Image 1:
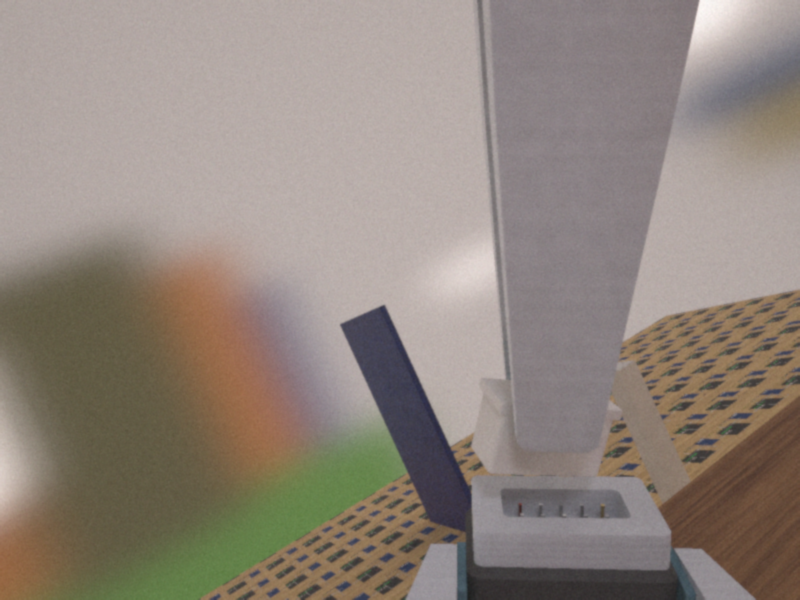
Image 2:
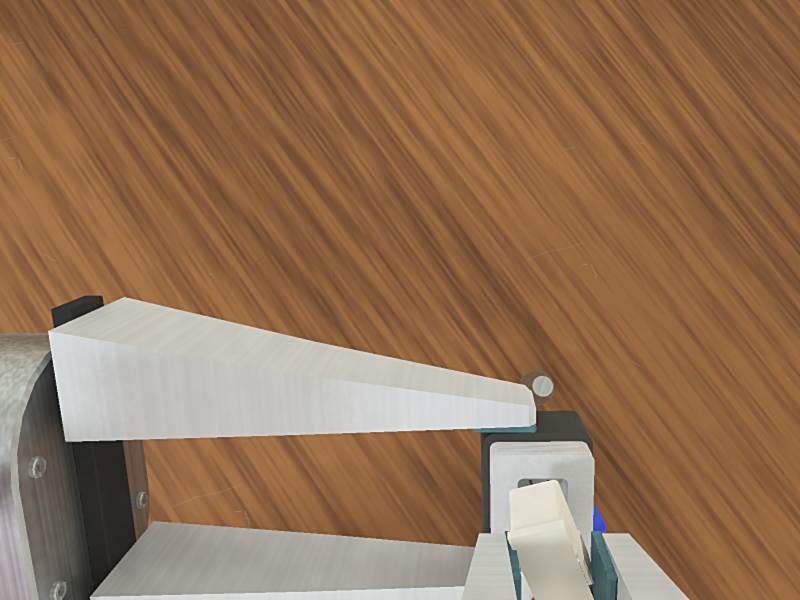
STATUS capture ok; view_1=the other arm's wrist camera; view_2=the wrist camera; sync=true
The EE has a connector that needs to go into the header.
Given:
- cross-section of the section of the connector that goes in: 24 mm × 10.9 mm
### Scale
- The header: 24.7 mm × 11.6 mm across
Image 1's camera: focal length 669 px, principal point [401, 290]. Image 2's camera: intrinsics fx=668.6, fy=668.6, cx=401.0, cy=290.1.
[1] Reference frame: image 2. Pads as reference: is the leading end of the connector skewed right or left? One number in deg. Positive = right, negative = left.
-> 3.5
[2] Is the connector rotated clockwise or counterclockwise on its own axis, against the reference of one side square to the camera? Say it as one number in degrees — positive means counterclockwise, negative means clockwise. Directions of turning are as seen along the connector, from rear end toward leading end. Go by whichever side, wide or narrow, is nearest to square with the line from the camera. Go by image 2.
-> 12.4
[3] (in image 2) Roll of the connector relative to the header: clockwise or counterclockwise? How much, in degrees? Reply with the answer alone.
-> 19.3 degrees counterclockwise
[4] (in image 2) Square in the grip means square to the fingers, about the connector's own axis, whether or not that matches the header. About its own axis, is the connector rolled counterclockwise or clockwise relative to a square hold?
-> Counterclockwise
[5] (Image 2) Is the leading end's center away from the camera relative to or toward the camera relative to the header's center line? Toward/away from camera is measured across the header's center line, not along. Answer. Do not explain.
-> Toward
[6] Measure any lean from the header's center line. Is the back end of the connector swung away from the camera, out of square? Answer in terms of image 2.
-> Yes
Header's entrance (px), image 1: [562, 502]
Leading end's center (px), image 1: [533, 461]
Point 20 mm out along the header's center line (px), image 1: [564, 409]
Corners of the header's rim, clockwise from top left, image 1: [499, 488], [618, 489], [632, 518], [503, 516]
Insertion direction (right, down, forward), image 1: [0.03, 0.98, 0.19]
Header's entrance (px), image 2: [542, 526]
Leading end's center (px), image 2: [549, 524]
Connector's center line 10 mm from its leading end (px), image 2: [553, 560]
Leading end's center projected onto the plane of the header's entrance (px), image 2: [543, 503]
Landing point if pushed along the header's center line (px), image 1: [533, 502]
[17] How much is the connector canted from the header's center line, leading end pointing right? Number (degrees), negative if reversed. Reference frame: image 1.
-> -12.6
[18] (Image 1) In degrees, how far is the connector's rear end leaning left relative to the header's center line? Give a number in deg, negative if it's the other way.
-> -12.6
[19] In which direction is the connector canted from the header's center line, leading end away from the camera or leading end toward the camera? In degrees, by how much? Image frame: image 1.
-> 1.7 degrees away
